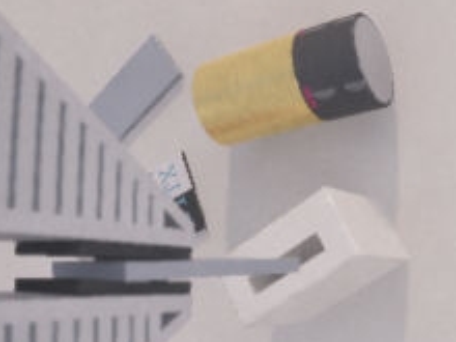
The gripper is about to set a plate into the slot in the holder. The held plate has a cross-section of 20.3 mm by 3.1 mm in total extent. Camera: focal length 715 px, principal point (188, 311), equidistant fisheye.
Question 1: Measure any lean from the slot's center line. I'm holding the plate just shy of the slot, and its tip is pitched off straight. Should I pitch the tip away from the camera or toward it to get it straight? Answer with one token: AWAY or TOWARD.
AWAY
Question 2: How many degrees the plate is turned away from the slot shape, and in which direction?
31° clockwise
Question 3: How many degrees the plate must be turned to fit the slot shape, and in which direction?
31° counterclockwise
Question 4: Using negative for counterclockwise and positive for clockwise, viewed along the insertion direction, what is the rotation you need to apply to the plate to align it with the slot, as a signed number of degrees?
-31°
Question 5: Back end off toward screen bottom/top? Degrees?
Toward screen bottom, 2°
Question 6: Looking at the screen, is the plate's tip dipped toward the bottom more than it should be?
No
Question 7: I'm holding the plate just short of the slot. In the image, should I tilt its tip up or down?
Down
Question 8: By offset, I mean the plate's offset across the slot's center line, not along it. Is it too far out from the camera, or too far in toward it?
Too far in toward the camera, 0.9 mm.
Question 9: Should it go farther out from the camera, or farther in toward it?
Farther out from the camera, 0.9 mm.
